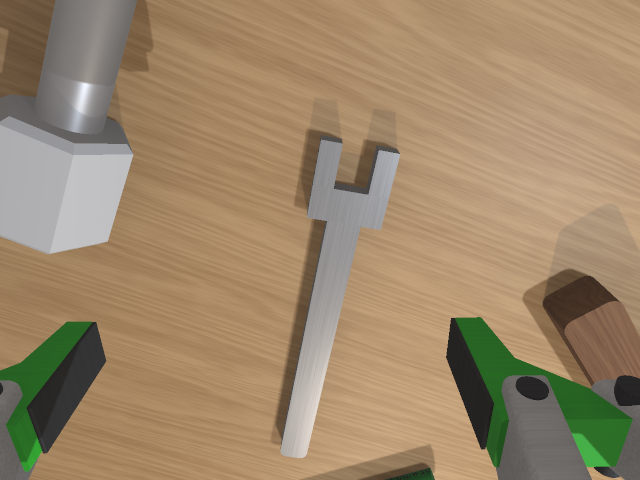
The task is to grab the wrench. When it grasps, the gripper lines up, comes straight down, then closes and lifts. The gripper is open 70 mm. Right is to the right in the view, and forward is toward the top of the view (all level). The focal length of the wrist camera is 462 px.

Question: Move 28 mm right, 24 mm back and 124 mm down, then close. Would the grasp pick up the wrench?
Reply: Yes

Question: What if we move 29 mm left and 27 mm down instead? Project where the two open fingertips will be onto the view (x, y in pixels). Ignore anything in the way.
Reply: [31, 277] and [306, 273]

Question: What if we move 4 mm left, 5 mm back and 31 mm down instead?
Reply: [138, 284] and [400, 281]

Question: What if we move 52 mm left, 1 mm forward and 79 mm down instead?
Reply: [49, 203] and [245, 200]
